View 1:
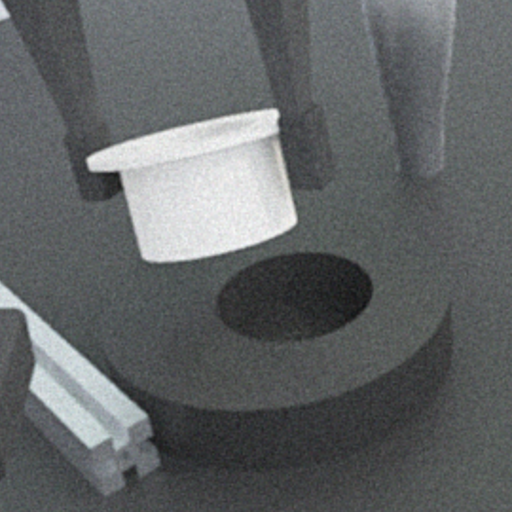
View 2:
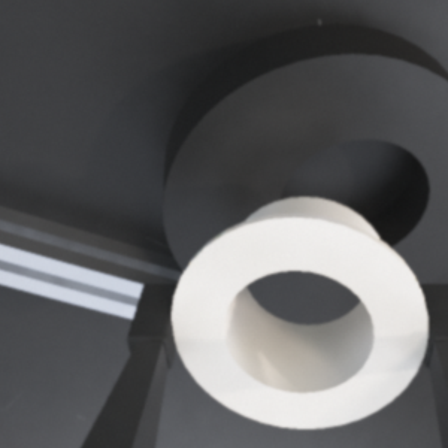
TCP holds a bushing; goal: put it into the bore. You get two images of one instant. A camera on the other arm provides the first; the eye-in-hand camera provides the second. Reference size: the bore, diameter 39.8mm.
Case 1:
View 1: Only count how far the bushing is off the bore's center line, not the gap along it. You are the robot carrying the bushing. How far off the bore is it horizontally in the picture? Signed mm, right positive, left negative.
-15.8 mm

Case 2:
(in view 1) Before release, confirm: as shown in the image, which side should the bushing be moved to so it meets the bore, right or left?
Right

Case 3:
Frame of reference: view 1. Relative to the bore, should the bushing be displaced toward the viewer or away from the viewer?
Toward the viewer

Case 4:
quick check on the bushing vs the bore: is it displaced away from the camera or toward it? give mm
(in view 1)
away from the camera, 3.9 mm

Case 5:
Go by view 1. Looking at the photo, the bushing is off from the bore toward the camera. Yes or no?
No

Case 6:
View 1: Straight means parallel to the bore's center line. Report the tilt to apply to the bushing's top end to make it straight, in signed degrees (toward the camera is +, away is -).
+20°

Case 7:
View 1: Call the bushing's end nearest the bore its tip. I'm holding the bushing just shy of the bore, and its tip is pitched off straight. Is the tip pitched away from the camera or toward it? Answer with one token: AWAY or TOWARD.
TOWARD

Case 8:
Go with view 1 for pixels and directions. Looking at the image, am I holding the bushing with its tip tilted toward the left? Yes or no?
No
